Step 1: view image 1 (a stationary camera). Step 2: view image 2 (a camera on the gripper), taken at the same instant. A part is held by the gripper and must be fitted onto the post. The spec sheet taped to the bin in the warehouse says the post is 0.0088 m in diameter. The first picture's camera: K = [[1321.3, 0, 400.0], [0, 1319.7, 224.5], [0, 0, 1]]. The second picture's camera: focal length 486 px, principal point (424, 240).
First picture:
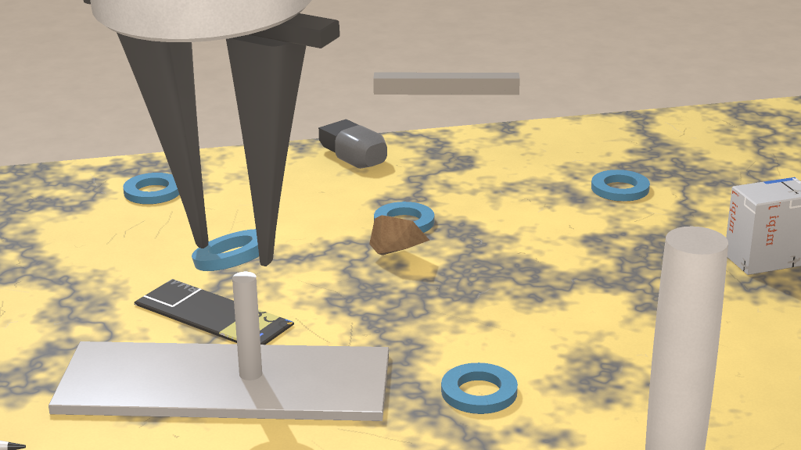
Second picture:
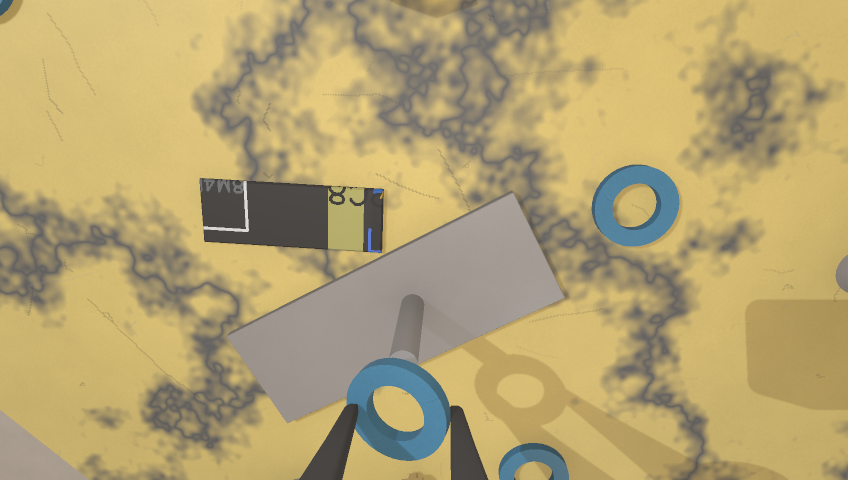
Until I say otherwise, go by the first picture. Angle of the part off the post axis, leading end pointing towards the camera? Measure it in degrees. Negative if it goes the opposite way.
11

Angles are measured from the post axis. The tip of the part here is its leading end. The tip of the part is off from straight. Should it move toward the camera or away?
away

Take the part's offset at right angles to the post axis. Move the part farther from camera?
Yes

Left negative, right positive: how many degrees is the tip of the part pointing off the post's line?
13°

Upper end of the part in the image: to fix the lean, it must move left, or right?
right

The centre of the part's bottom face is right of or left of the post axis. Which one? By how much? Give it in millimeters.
3.3 mm left

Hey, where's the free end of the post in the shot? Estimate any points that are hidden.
(244, 277)

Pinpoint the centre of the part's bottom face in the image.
(233, 255)

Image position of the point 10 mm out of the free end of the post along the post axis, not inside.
(242, 253)

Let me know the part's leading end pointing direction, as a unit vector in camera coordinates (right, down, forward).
[0.25, 0.92, 0.29]

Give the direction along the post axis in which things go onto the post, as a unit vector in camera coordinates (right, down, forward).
[0.01, 0.89, 0.45]

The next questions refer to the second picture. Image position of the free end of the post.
(402, 363)

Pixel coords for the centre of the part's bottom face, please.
(400, 405)

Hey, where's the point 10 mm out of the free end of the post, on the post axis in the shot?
(399, 383)

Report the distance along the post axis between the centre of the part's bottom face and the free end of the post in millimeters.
12.0 mm

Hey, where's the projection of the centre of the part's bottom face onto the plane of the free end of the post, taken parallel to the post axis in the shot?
(404, 380)

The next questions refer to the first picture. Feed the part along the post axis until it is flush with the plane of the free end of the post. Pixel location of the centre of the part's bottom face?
(235, 283)

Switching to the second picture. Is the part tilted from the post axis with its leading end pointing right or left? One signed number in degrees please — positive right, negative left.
17
